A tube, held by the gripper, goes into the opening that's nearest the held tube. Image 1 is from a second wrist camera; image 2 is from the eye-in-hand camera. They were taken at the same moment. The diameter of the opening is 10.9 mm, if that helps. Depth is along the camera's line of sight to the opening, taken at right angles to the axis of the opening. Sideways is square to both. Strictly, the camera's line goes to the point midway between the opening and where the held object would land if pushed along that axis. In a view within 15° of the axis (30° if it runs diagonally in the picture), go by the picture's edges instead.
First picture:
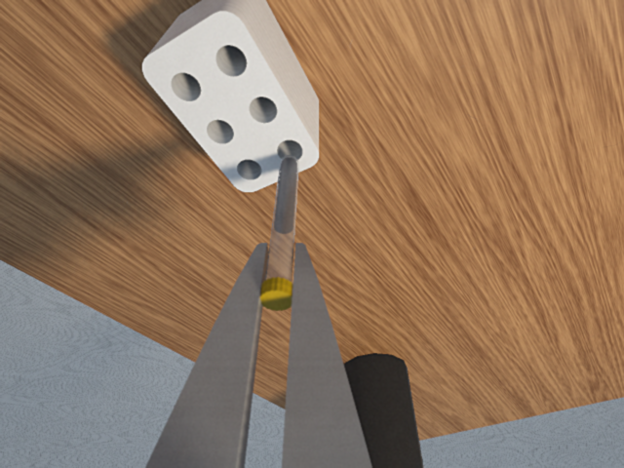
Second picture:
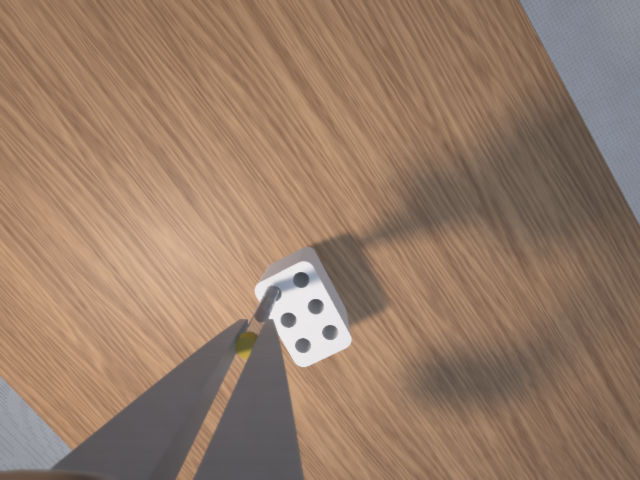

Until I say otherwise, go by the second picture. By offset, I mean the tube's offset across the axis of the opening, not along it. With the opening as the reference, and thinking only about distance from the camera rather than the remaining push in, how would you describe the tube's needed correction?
Further from the camera

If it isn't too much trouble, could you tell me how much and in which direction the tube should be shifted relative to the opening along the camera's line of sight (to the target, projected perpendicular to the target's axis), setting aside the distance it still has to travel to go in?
3.1 mm away from the camera

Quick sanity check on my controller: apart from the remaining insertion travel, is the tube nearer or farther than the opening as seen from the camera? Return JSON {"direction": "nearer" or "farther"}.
{"direction": "nearer"}
